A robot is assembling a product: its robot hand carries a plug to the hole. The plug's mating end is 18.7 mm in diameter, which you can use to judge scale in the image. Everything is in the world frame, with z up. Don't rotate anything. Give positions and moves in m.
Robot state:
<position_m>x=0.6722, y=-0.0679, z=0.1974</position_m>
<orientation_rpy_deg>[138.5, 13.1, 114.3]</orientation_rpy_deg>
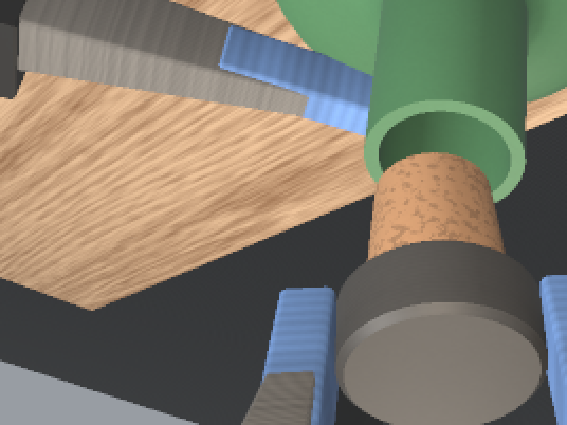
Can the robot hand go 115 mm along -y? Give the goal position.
x=0.6722, y=-0.1829, z=0.1974
